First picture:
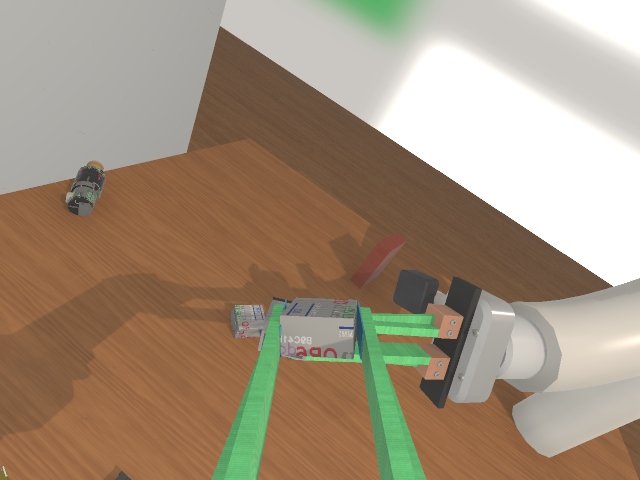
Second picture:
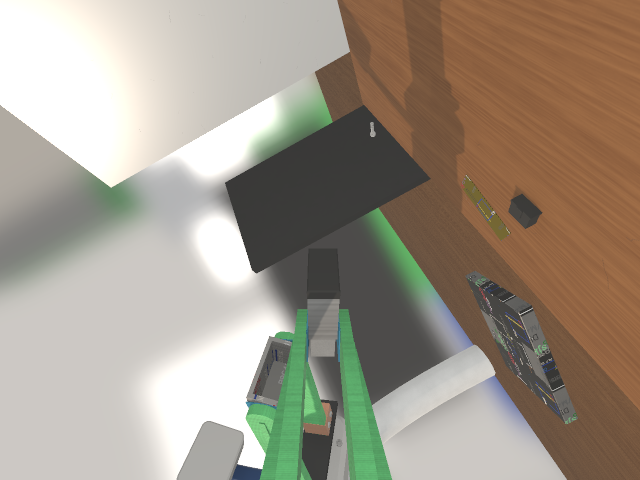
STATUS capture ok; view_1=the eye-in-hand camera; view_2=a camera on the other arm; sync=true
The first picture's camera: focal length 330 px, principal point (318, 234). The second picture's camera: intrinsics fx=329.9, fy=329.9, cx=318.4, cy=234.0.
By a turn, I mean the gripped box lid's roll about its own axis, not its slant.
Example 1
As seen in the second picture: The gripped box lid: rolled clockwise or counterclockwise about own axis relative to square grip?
clockwise
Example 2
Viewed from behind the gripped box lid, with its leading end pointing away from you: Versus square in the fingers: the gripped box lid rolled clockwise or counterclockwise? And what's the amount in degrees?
counterclockwise, 2 degrees
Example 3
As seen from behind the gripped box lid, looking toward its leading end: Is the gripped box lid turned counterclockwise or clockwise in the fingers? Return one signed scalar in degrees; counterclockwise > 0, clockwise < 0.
2
